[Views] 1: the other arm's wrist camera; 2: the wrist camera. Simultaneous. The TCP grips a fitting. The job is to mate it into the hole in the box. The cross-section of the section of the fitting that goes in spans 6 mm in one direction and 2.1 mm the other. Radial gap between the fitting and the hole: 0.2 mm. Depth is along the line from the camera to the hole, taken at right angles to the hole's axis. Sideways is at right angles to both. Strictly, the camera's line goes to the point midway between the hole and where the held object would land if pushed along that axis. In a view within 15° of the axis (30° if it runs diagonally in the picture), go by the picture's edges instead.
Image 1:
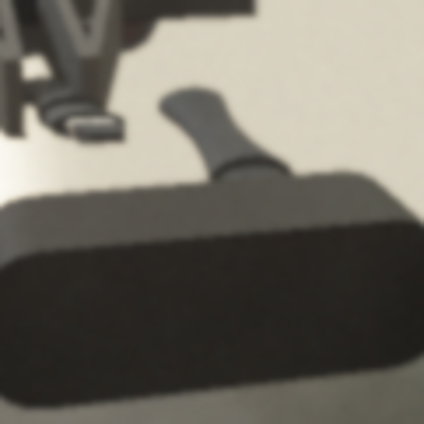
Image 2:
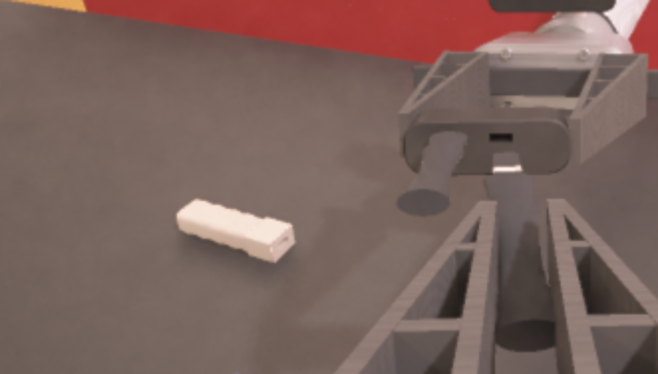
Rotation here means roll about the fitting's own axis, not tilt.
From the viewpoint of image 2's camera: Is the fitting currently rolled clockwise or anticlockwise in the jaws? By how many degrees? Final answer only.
Clockwise, 0.3 deg
